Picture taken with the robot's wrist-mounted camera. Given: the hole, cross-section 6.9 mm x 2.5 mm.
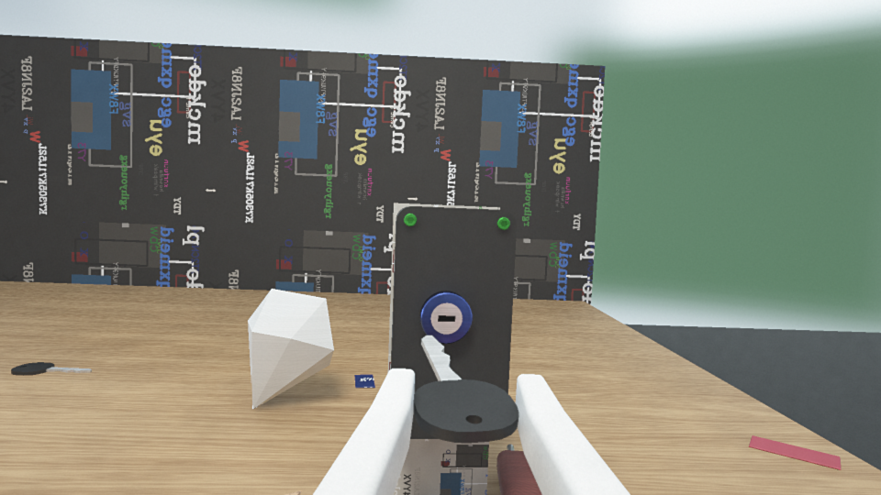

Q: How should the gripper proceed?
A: Tilt the held object's rear end 8° to the left and 9° toward the top of the picture, pivoting on its leading end. Move the held object 8.7 mm to the right and 0.7 mm toward the top of the picture. Then slide it straight in.
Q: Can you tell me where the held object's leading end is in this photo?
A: (429, 338)
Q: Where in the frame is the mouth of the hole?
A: (446, 318)
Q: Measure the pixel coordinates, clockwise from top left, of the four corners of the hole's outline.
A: (438, 315), (455, 315), (455, 321), (437, 321)
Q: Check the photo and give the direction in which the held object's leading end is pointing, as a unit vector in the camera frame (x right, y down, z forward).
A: [-0.22, -0.21, 0.95]
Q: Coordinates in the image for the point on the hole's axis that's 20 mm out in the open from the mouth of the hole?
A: (452, 330)
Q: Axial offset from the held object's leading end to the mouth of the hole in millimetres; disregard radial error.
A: Hard to tell when looking along the axis: roughly 18 to 40 mm. A side view would help.
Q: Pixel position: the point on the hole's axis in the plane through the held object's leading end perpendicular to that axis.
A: (454, 335)
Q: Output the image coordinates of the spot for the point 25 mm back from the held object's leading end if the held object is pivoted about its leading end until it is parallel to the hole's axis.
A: (434, 358)
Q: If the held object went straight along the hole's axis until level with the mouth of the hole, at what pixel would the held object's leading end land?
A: (424, 320)
